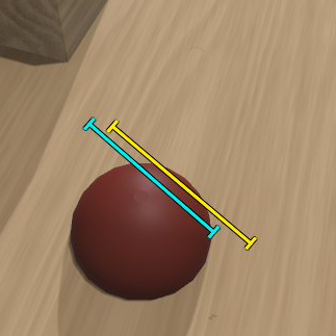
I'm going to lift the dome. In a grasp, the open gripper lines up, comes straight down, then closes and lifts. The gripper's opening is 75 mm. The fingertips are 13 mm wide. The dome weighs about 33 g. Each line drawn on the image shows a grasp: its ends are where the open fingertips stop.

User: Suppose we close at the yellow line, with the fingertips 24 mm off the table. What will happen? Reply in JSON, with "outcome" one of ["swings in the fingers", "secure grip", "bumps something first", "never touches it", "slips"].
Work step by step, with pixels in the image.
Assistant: Open fingertips: (112, 126) and (250, 243)
Way in: clear.
The fingers overlap it by 4 mm from their tips.
They meet a corner or a slope.
That's too steep for friction to hold.
Answer: {"outcome": "slips"}
